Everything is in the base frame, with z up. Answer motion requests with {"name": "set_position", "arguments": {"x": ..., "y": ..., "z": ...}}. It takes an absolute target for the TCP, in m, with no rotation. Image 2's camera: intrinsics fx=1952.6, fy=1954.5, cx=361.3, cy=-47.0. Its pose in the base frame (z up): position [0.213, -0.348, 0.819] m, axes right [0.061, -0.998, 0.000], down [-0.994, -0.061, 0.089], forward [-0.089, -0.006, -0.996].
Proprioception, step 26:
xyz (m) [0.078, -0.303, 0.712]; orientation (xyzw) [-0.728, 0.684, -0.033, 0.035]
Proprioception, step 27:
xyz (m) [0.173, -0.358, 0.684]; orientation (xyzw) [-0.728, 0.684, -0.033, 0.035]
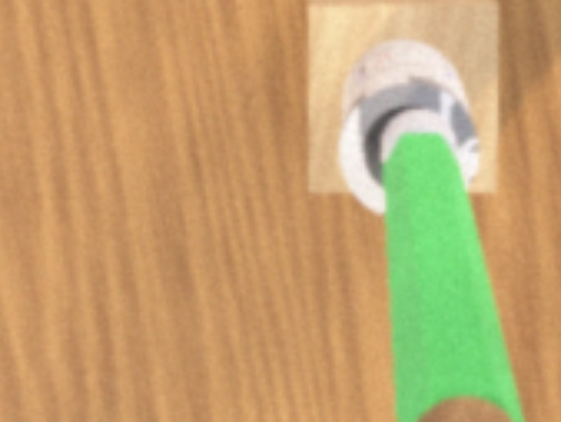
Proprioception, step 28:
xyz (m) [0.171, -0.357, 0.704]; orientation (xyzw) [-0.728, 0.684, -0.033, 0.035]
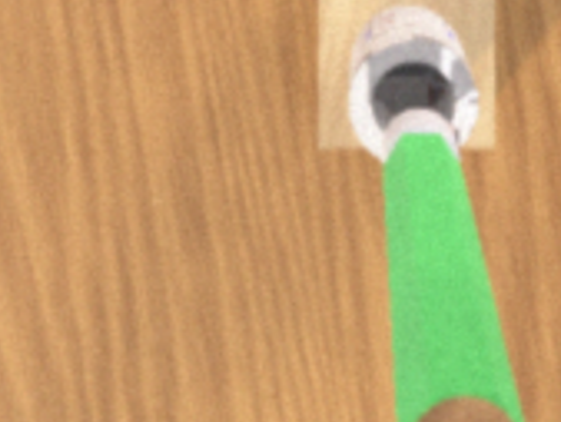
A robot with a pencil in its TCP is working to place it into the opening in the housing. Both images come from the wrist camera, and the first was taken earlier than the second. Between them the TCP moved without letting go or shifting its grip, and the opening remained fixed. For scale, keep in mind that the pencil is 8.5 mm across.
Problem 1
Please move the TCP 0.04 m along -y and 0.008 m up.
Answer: {"name": "set_position", "arguments": {"x": 0.171, "y": -0.397, "z": 0.712}}
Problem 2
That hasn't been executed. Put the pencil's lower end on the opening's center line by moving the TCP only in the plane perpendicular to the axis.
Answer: {"name": "set_position", "arguments": {"x": 0.172, "y": -0.357, "z": 0.704}}
